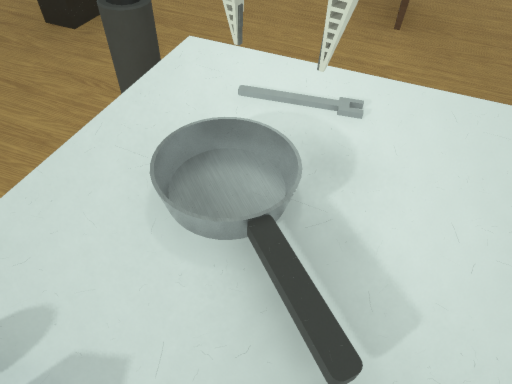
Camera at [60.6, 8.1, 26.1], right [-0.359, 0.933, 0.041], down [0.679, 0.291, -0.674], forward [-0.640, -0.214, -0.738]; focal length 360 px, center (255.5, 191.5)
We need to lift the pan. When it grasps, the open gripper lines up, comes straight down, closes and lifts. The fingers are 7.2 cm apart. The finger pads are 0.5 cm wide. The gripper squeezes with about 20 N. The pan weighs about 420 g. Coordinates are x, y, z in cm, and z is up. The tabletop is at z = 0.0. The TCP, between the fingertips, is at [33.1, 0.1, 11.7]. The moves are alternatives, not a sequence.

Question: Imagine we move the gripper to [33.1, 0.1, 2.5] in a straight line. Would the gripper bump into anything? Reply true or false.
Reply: true

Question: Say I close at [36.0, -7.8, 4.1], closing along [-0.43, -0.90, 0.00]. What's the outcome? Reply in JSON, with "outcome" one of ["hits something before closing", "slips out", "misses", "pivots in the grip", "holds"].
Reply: {"outcome": "misses"}

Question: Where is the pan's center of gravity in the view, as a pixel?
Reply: [232, 188]
